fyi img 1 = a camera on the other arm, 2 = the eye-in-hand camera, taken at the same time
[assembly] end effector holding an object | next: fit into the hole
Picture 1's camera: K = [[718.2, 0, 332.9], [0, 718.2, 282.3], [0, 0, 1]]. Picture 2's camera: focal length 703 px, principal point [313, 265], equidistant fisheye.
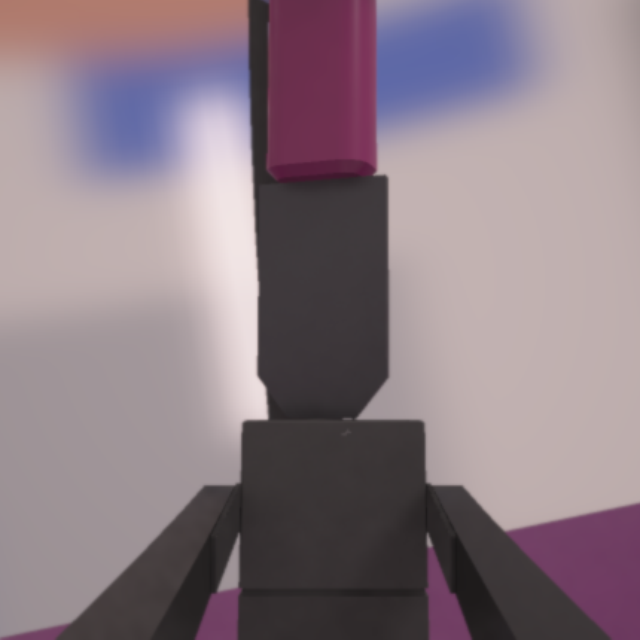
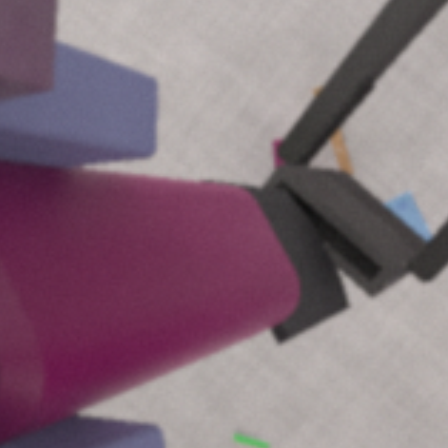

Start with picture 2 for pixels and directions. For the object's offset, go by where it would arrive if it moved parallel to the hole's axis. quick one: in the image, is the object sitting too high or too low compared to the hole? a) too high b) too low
b

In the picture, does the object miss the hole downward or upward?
It misses downward in the picture.

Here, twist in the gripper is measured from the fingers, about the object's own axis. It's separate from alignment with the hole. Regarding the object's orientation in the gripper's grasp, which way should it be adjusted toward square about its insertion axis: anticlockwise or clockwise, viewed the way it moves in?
Clockwise

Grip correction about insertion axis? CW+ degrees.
+29°

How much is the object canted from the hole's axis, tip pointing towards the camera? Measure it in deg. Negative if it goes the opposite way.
-2

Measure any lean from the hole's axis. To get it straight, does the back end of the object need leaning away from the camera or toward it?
Away from the camera

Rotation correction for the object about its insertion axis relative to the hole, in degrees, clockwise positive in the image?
-19

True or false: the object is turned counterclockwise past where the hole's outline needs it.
False

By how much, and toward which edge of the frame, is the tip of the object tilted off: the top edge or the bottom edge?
2° toward the bottom edge

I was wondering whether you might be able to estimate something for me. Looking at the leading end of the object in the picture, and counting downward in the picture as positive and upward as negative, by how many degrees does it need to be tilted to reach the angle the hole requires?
-2°

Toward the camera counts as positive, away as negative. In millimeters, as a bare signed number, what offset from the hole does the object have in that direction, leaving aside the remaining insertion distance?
-1.2

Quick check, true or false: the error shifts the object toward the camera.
False
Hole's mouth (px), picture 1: [333, 420]
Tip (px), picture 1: [321, 418]
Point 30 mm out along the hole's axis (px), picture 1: [333, 263]
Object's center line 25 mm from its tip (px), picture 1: [321, 288]
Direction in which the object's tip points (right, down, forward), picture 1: [0.00, 0.99, -0.11]
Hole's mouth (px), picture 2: [325, 230]
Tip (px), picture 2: [323, 249]
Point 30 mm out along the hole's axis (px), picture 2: [273, 239]
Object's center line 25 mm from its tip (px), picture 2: [286, 254]
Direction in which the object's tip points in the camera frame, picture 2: [0.27, -0.06, 0.96]
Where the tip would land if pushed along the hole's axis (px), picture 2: [323, 249]
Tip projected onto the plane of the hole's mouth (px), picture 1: [321, 419]
